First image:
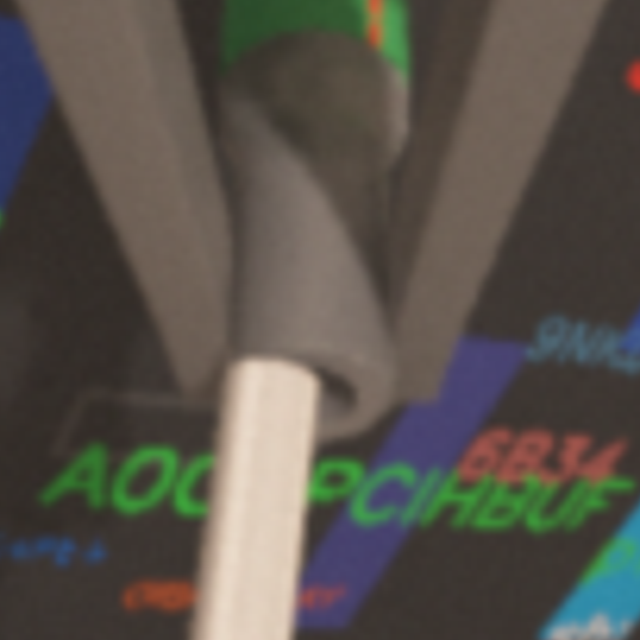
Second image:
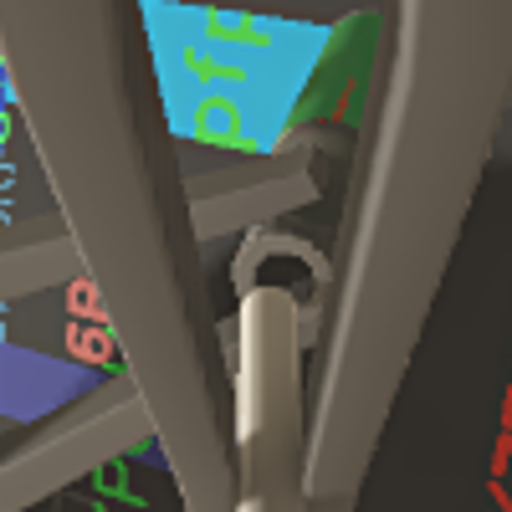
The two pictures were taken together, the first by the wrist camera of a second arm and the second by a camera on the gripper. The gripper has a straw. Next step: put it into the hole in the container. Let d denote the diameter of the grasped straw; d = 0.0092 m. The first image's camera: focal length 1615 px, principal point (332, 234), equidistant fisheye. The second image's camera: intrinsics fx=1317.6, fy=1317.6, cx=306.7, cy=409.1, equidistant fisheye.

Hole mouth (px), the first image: (308, 397)
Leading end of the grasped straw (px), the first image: (271, 380)
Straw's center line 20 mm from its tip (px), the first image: (248, 570)
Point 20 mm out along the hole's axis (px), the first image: (306, 569)
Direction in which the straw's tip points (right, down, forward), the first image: [0.10, -0.87, 0.49]
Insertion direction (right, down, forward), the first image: [0.00, -0.77, 0.64]
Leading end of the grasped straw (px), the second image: (268, 310)
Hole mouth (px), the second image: (283, 280)
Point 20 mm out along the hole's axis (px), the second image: (258, 344)
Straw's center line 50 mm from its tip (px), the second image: (270, 500)
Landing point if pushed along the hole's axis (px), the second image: (270, 307)
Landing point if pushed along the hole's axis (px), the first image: (271, 371)
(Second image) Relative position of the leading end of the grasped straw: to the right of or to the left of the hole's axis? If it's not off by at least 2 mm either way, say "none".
none
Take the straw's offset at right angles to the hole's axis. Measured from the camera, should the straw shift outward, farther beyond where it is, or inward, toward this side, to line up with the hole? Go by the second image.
Inward
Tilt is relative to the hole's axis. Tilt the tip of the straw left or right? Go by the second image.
Right
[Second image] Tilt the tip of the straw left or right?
Right
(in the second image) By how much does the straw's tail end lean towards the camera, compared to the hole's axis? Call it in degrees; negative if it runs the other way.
4
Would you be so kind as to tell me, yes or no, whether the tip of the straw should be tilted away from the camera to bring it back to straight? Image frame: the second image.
No
